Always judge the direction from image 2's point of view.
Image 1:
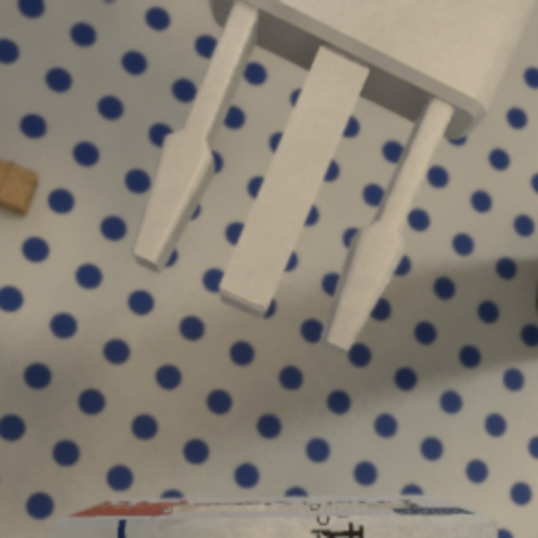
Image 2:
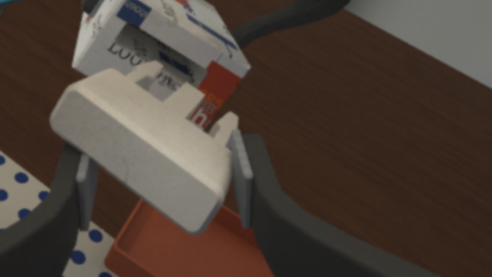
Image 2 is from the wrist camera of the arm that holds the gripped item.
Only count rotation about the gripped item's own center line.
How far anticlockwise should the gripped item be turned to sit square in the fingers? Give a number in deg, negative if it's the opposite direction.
+33
